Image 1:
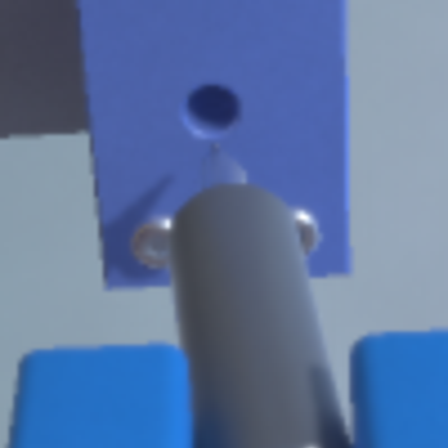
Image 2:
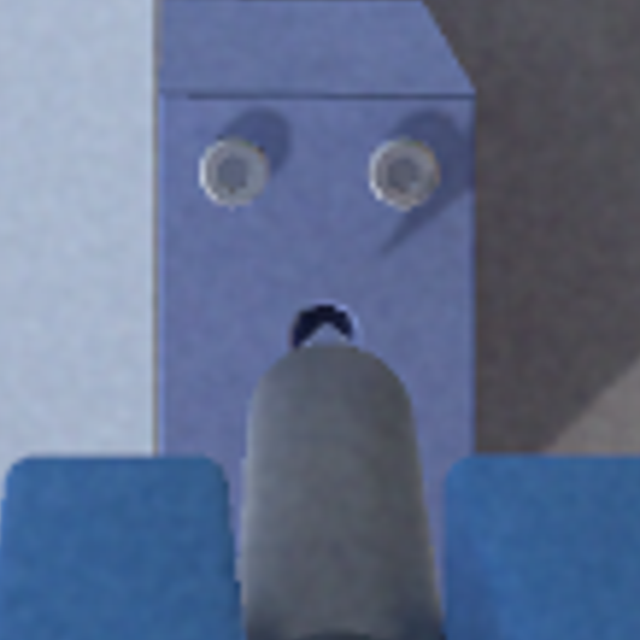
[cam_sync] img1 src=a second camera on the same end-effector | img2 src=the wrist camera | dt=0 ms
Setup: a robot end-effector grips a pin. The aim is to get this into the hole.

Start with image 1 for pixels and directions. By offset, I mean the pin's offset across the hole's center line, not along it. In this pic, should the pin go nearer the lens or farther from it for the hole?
Nearer

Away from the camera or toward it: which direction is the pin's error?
Away from the camera.

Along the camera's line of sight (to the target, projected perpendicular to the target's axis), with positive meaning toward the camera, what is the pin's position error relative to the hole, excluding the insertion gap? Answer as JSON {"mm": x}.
{"mm": -1.9}

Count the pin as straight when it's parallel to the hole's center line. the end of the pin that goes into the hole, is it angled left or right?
left

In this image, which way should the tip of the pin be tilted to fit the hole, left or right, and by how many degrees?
Right, 3 degrees

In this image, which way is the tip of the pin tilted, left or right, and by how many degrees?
Left, 3 degrees
